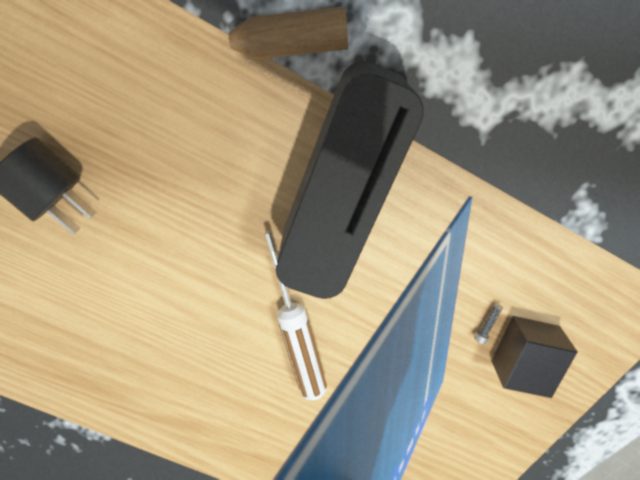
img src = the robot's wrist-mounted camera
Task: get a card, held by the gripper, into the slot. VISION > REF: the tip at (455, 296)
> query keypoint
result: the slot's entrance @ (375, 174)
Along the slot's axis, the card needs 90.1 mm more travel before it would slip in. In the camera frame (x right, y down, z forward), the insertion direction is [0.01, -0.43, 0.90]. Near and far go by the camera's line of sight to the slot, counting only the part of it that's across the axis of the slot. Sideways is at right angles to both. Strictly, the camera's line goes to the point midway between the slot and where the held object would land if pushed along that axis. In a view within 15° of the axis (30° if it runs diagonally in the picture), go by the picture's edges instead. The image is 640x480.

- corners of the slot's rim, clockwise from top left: (400, 107), (407, 109), (352, 234), (345, 232)
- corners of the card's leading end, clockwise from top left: (468, 201), (472, 202), (444, 376), (441, 375)
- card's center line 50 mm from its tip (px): (385, 432)
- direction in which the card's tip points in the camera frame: [0.44, -0.39, 0.80]
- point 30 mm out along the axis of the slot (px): (381, 200)
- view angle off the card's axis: 32°
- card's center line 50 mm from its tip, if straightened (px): (520, 455)
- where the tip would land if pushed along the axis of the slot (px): (407, 180)

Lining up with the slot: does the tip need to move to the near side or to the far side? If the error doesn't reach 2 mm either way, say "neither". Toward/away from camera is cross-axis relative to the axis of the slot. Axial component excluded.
near side

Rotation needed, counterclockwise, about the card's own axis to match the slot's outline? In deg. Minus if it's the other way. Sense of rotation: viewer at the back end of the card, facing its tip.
-19

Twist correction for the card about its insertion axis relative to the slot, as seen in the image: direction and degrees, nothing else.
clockwise 19°

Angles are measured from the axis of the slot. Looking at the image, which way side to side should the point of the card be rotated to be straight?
Left
